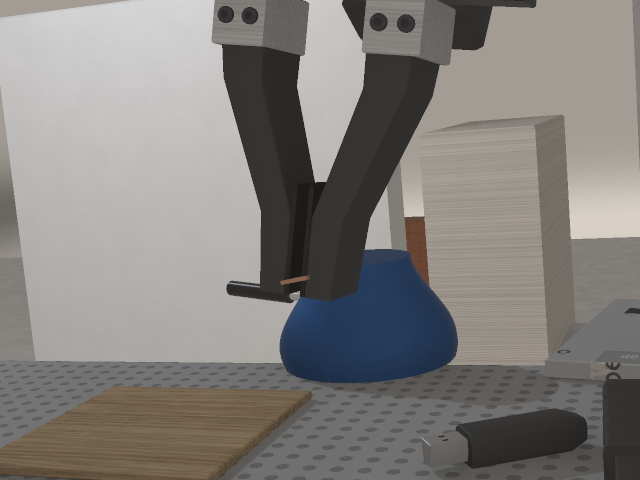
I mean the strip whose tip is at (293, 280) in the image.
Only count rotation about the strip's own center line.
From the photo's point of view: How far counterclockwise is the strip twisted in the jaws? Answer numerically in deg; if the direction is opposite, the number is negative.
18.6

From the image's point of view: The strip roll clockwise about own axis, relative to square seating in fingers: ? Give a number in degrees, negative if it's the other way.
-18.6

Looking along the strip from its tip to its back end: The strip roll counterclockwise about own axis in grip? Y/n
Yes

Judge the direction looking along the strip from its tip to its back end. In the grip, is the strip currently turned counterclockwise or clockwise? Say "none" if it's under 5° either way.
Counterclockwise
